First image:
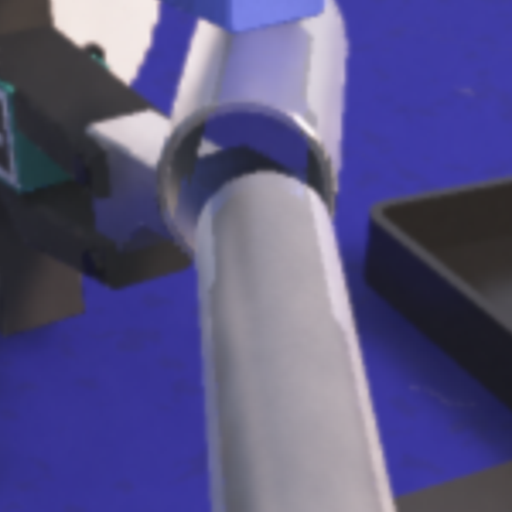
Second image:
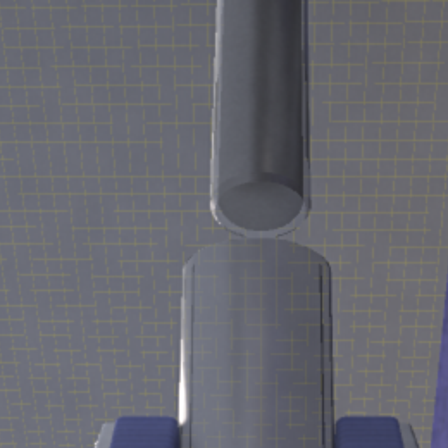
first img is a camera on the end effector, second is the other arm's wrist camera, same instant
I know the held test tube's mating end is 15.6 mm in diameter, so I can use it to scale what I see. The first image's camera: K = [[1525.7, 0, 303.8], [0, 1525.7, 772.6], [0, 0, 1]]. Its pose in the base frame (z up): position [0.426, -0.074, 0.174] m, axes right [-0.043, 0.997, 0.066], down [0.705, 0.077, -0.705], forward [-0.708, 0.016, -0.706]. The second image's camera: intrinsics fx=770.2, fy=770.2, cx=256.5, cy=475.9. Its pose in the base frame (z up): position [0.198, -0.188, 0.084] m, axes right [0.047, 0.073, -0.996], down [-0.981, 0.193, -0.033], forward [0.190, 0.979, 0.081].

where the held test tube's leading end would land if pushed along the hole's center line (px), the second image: x=260, y=281
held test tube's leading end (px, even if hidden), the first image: x=264, y=237
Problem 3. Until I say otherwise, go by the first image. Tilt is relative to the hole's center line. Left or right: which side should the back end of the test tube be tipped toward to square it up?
Left
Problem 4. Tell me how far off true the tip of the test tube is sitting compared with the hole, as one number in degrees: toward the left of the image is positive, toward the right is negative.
7°
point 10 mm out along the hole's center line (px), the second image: x=256, y=210
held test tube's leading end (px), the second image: x=260, y=211
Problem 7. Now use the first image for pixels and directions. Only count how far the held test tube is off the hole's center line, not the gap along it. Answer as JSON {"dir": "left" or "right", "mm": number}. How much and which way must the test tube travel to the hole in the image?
{"dir": "left", "mm": 2.9}
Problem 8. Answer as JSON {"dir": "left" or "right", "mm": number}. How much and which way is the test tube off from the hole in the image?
{"dir": "right", "mm": 2.9}
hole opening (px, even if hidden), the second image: x=256, y=272
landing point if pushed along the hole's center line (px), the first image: x=269, y=198
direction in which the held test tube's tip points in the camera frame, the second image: [-0.01, 0.95, -0.31]
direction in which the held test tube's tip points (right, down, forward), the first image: [-0.08, -0.68, 0.73]
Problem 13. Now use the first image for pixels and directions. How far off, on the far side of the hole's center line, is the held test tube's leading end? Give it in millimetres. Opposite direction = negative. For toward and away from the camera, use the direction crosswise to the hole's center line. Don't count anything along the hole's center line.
0.0
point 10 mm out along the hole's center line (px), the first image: x=239, y=227
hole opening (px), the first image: x=245, y=193
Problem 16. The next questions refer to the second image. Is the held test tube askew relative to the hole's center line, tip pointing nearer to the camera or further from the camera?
nearer
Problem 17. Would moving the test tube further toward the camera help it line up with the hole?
Yes
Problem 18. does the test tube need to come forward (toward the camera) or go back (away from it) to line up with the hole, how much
forward, 2.9 mm
